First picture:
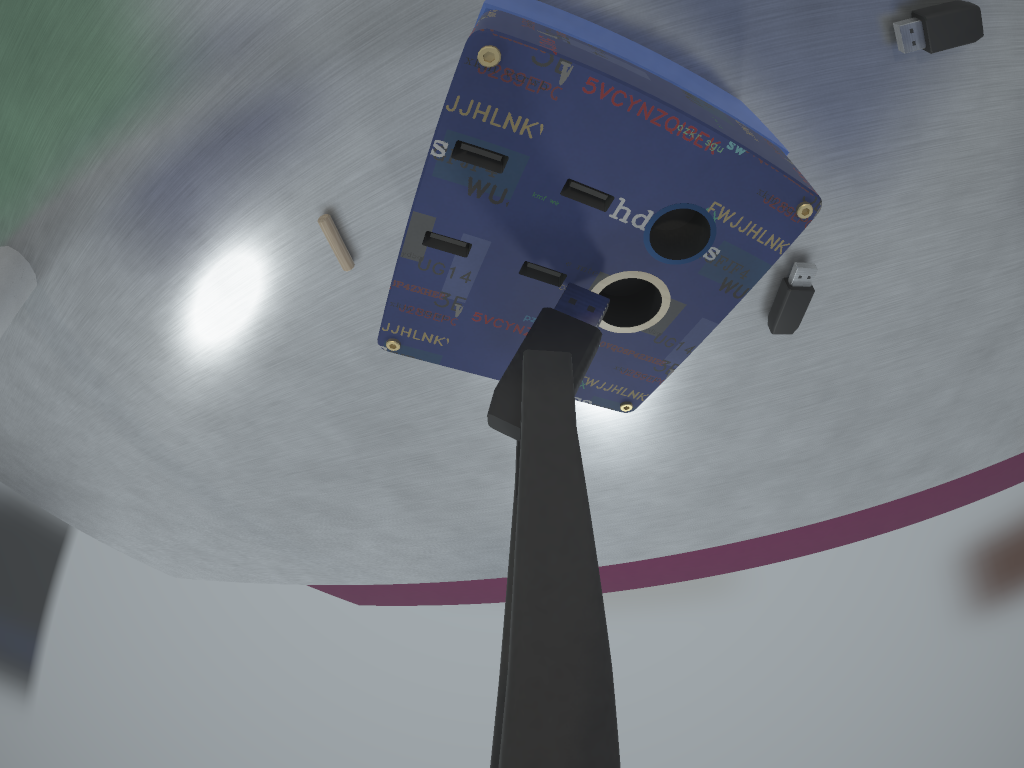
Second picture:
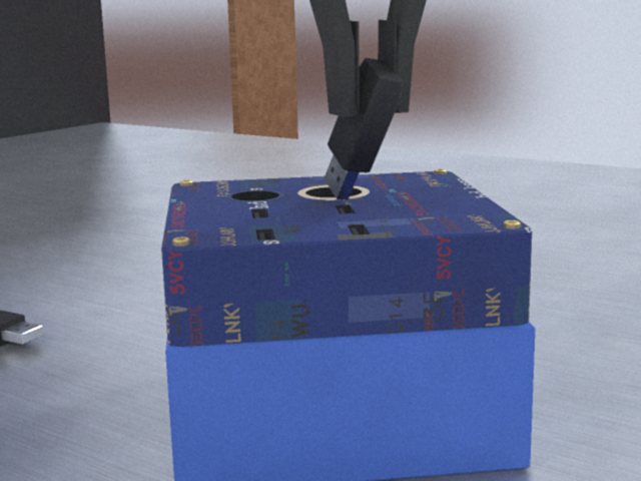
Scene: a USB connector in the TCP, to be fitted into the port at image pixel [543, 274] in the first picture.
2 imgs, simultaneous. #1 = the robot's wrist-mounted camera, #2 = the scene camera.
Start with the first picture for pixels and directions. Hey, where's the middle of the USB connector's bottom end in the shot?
[588, 295]
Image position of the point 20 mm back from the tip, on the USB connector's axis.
[558, 351]
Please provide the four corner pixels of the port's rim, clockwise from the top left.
[524, 260], [567, 274], [560, 287], [518, 273]
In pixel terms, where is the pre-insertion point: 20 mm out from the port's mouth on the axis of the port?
[543, 327]
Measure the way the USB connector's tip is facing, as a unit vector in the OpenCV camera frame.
[0.46, -0.79, 0.41]
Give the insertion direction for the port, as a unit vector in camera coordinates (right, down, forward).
[0.04, -0.79, 0.61]
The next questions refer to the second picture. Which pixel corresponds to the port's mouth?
[345, 209]
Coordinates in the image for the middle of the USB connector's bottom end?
[335, 189]
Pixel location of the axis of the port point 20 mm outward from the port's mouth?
[343, 146]
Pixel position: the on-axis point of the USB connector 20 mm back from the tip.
[356, 137]
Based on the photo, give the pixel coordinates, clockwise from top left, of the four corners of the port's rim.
[334, 205], [349, 204], [355, 213], [339, 214]
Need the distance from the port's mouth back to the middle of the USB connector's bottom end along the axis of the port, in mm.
3.8
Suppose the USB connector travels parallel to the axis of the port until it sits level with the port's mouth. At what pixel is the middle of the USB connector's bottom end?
[335, 200]
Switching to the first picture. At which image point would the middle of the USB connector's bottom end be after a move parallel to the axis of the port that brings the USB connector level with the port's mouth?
[587, 285]
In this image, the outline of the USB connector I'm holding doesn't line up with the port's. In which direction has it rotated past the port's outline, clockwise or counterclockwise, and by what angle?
Counterclockwise, 18°.
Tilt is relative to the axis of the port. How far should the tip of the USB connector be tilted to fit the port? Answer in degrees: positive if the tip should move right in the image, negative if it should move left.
-26°
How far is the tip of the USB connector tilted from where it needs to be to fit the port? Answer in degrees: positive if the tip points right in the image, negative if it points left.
+26°
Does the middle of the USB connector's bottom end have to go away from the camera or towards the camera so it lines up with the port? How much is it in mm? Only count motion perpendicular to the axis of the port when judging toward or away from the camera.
5.1 mm towards
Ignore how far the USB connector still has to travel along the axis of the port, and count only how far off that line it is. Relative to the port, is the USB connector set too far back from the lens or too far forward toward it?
Too far back from the lens, 5.1 mm.
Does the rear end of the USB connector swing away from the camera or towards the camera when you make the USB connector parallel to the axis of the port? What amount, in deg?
7° towards
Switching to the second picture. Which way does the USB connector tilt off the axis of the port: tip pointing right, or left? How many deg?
20° left
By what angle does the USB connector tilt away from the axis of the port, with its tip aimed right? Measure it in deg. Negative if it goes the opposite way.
-20
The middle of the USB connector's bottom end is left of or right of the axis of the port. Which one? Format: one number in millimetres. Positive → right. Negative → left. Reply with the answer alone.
-2.9
